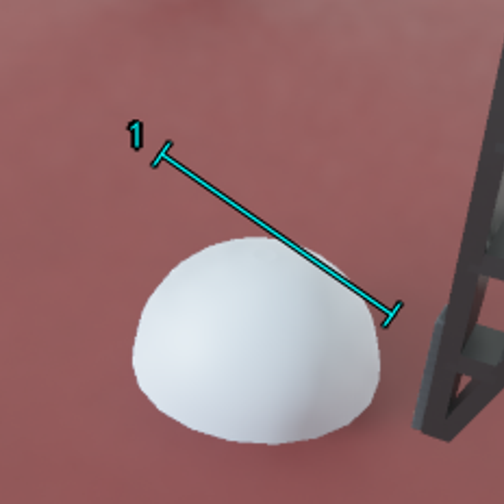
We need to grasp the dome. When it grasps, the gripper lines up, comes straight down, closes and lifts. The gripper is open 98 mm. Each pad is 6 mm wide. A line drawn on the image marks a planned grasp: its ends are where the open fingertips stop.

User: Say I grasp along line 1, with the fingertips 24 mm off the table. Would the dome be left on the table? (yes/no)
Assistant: yes
